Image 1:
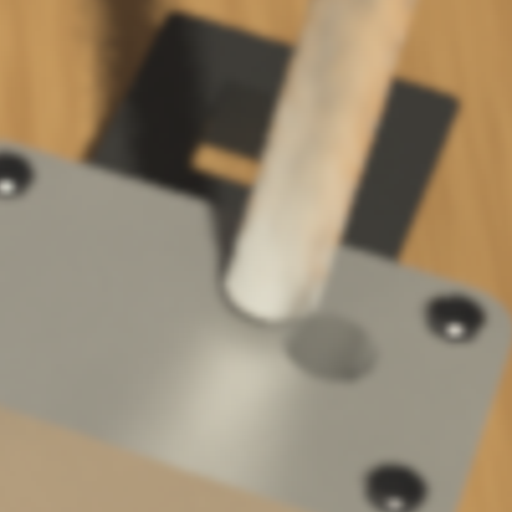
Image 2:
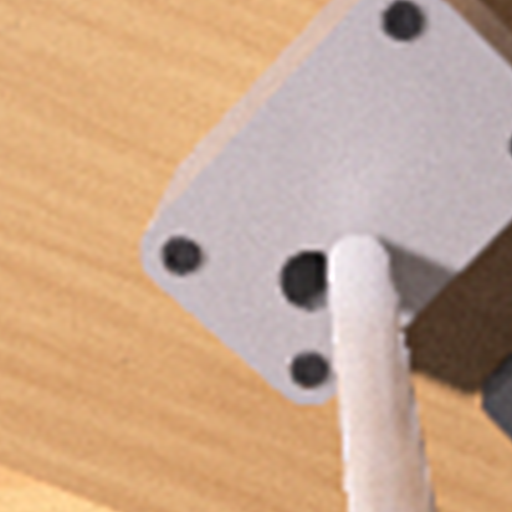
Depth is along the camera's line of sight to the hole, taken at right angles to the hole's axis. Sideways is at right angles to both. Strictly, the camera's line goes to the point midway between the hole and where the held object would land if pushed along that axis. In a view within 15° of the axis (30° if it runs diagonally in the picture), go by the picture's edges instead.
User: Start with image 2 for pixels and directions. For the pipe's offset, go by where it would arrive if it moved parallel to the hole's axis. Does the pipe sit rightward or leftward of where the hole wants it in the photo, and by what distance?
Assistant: Rightward, 6 mm
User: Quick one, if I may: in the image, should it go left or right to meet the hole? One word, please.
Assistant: left
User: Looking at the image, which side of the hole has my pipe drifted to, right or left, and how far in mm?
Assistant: Right, 6 mm
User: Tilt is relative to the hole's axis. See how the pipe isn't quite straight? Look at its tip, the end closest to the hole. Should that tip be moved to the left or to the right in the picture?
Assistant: Right
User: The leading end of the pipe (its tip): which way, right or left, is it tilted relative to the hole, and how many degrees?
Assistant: Left, 4°
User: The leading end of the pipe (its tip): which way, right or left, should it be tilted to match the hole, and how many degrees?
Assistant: Right, 4°
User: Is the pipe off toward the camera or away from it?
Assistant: toward
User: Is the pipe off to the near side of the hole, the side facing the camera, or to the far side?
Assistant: near
